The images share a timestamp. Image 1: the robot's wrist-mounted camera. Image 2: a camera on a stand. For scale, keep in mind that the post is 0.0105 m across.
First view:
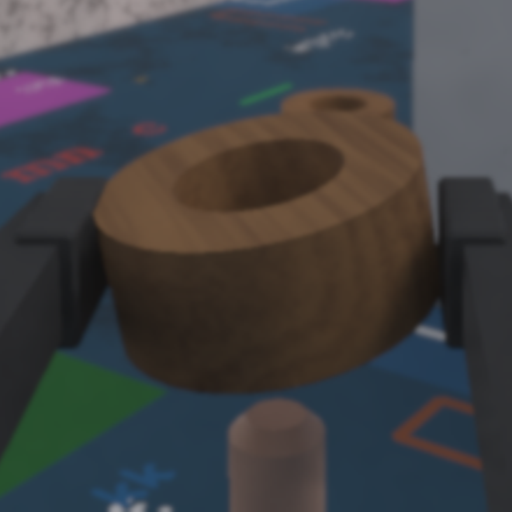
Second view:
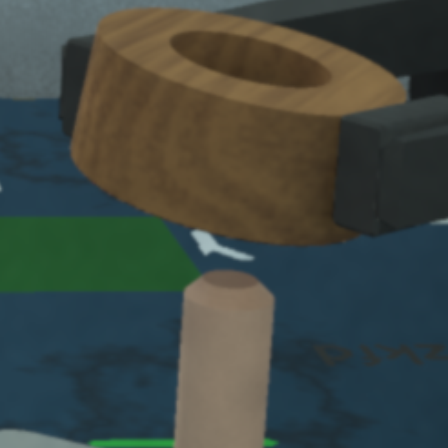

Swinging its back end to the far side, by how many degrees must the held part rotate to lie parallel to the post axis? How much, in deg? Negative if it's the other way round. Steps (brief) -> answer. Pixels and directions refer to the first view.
Bottom at [283, 302]
10 mm back along its center line: [267, 219]
If it were straight, that would be at [282, 216]
The difference has a component of 2.0 px to the near side
At about 3.34 px/mm, that's 2.0 / 3.34 = 0.6 mm
Its back end leans asin(0.6 / 10) = 3° that way, so its bottom points to the far side
Answer: +3
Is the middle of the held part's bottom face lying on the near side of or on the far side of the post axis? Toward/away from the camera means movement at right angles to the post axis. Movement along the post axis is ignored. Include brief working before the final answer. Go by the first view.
The first view: bottom at [283, 302], post at [276, 414]
The second view: bottom at [219, 182], post at [230, 279]
Let g be the gap along the axis, d the offset away from the first view's camera, and s the offset to the right in the first view
s ≈ 0.9 mm
In the first view it looks 11.6 mm out along the axis: 0.87 g + 0.49 d = 11.6
In the second view it looks 11.1 mm out along the axis: 0.95 g - 0.26 d + 0.19 s = 11.1
Solving: g = 12.1 mm, d = 2.2 mm
Answer: Far side
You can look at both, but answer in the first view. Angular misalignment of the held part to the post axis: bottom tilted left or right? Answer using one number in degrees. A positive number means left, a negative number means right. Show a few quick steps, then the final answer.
Bottom at [283, 302]
10 mm back along its center line: [267, 219]
If it were straight, that would be at [282, 216]
The difference has a component of 14.4 px left
At about 9.22 px/mm, that's 14.4 / 9.22 = 1.6 mm
Its back end leans asin(1.6 / 10) = 9° that way, so its bottom points right
Answer: -9
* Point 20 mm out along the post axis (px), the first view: [274, 241]
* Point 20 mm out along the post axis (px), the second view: [241, 115]
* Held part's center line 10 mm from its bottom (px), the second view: [239, 102]
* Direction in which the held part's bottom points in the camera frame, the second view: [-0.17, 0.94, 0.29]
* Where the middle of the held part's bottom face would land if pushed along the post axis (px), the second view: [213, 281]
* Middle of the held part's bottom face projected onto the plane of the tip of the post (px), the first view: [284, 404]
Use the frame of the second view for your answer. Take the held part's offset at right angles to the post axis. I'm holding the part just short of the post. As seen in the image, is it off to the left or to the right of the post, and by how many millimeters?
To the left, 2.0 mm
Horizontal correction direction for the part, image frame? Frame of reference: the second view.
right
